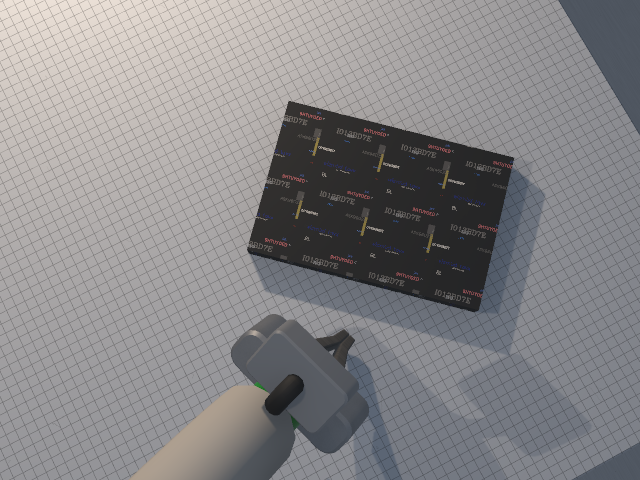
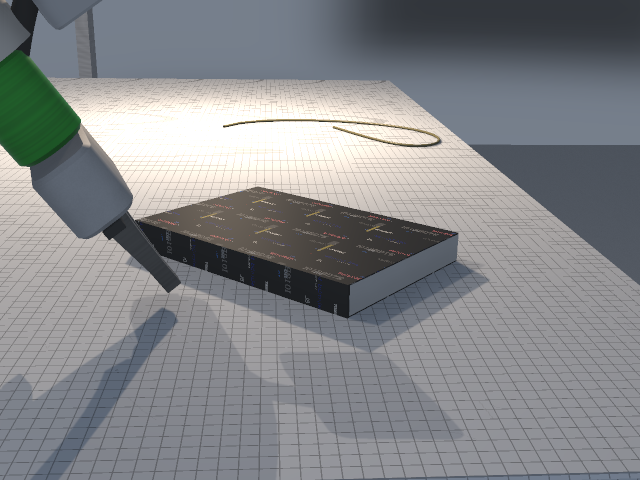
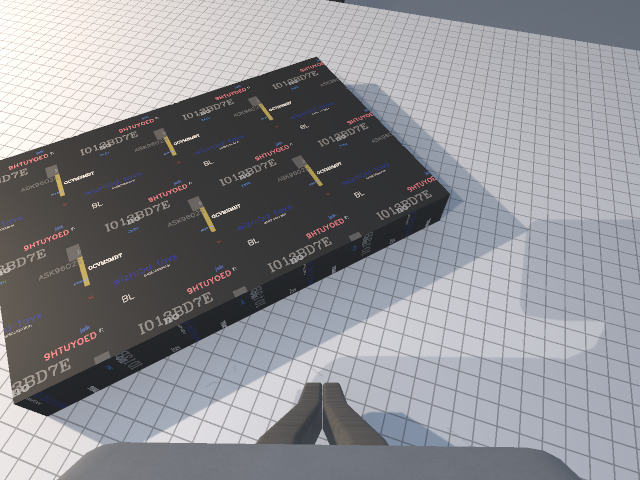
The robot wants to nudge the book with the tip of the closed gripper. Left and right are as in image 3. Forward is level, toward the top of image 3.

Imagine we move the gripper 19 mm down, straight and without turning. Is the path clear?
No

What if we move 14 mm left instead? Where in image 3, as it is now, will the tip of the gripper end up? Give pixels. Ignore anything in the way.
(286, 396)
